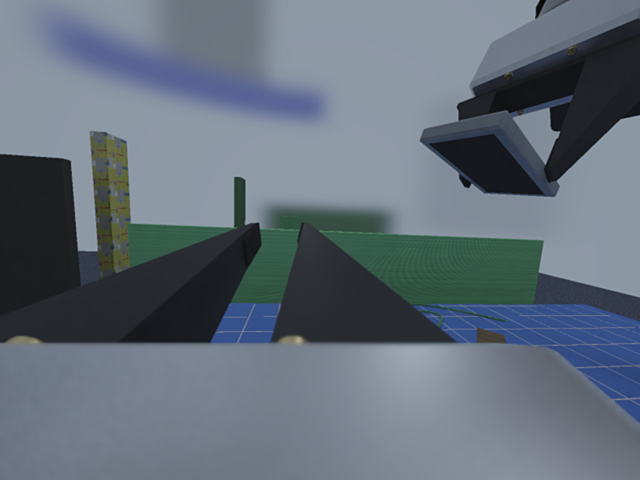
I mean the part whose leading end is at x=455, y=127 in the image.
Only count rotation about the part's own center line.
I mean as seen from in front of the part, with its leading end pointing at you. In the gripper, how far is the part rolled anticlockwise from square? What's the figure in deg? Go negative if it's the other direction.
-7
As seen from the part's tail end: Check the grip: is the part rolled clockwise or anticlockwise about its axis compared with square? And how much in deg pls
anticlockwise, 7 degrees
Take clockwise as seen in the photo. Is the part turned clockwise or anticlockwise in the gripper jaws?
clockwise
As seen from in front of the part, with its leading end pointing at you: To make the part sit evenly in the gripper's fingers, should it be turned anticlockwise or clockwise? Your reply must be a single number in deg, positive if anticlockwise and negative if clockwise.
+7
